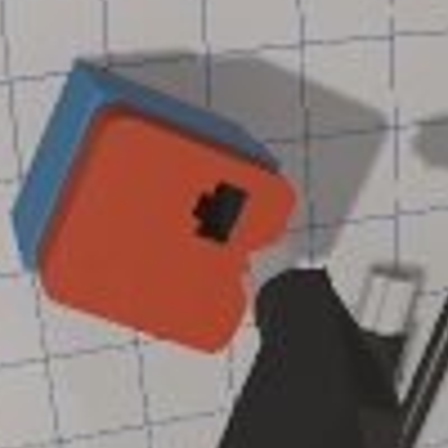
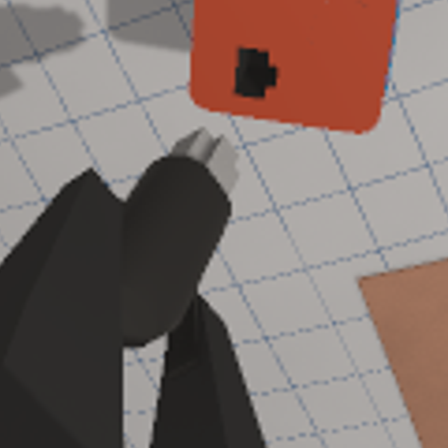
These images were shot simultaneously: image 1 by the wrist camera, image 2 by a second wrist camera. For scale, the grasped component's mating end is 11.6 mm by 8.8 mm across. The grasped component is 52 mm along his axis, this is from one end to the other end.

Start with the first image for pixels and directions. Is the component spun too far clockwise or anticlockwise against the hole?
anticlockwise
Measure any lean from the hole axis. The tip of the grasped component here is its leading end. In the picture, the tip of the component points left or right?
right
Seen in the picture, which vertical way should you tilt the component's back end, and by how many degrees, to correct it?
Up, 5°
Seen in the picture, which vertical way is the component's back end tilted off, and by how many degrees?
Down, 5°
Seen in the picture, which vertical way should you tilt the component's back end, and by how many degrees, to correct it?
Up, 5°
